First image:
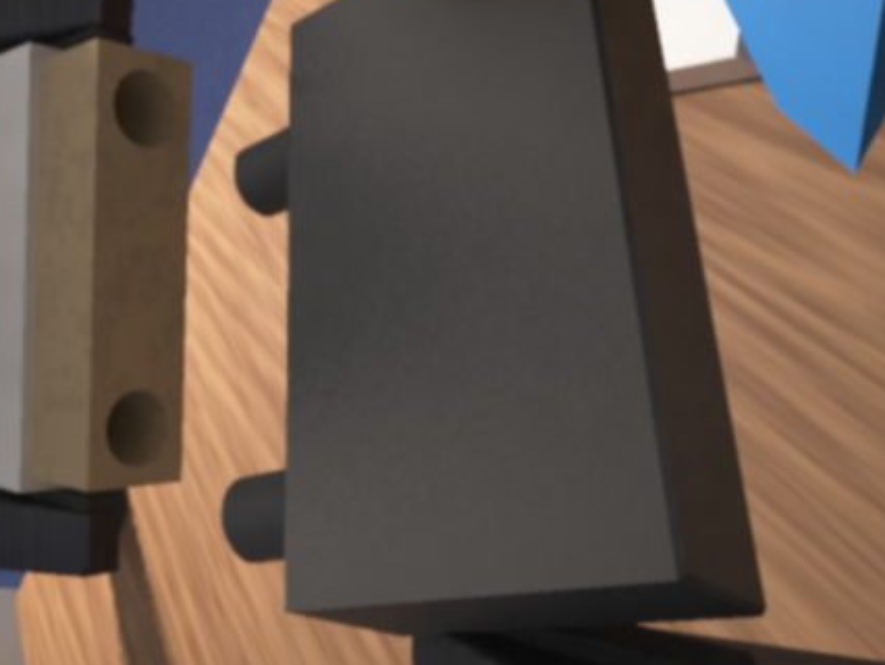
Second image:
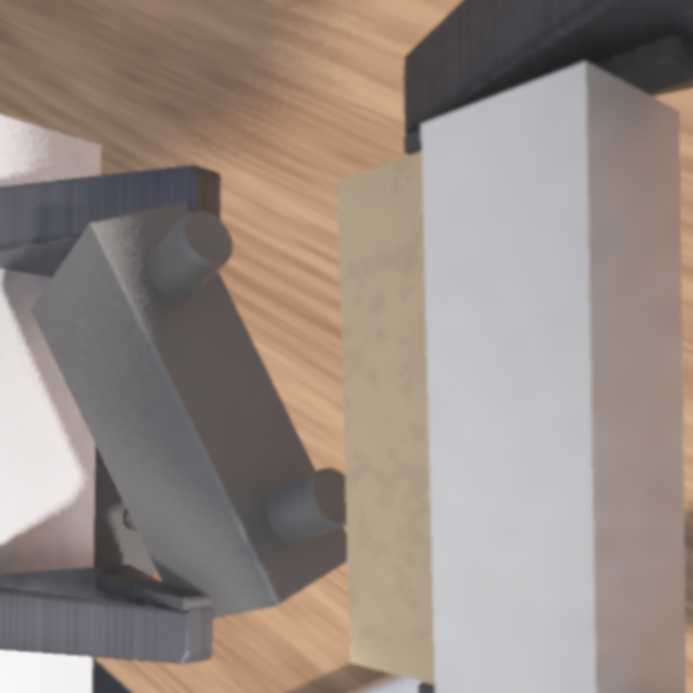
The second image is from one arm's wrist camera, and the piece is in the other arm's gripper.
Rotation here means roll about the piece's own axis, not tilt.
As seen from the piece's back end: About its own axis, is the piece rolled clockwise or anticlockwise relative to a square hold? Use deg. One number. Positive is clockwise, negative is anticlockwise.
23
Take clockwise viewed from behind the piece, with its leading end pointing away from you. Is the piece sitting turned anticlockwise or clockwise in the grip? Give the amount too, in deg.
clockwise, 23°
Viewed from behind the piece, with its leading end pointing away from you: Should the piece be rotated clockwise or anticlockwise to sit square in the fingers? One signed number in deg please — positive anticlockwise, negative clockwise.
23
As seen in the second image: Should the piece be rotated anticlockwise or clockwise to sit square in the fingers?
clockwise
